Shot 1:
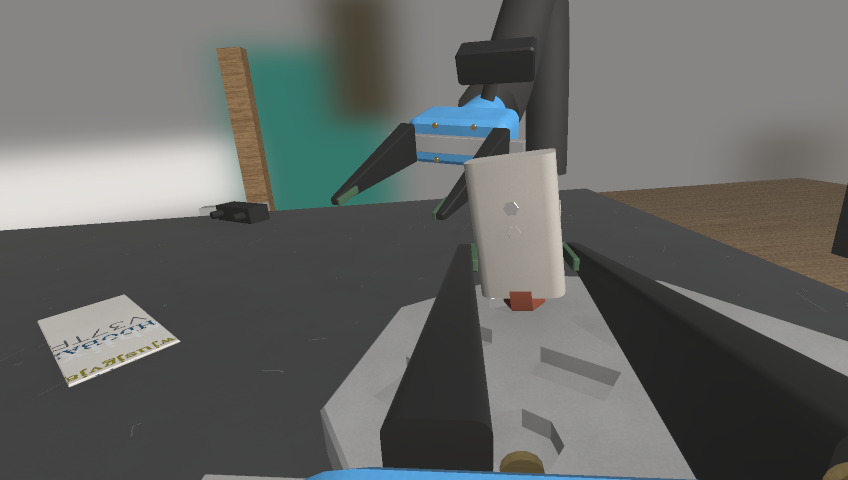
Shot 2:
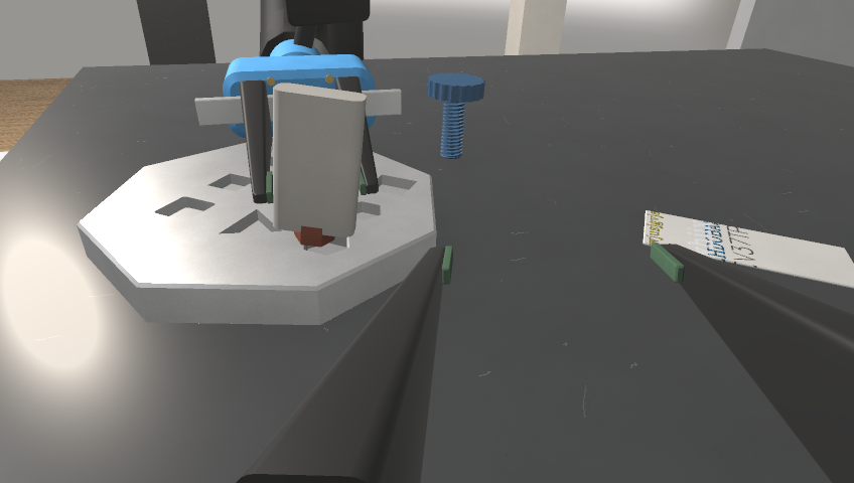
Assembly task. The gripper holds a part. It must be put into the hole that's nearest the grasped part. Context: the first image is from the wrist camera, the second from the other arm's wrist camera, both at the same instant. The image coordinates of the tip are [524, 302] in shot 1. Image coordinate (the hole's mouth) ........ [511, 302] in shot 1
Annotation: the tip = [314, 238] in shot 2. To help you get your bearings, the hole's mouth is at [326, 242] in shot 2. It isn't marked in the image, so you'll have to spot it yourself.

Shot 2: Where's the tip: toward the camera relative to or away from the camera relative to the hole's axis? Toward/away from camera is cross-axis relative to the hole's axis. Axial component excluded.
away
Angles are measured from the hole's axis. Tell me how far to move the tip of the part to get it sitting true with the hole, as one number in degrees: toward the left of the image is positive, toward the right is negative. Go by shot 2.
-6°
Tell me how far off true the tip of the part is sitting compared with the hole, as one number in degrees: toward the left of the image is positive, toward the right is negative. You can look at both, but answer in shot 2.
6°
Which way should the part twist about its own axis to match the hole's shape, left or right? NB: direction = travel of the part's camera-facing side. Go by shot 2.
left
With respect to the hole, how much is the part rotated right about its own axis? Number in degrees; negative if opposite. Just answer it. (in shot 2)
20
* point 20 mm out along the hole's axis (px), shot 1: [511, 259]
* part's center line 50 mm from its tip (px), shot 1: [512, 189]
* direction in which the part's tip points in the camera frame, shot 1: [0.17, 0.94, 0.29]
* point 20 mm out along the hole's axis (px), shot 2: [324, 200]
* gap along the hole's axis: 0.9 mm
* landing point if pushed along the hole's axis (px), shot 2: [314, 240]
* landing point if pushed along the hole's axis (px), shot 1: [524, 304]
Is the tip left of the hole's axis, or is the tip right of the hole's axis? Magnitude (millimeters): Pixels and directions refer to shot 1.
right, 5.3 mm
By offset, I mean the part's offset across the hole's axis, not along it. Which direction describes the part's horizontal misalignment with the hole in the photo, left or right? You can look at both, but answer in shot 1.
Right
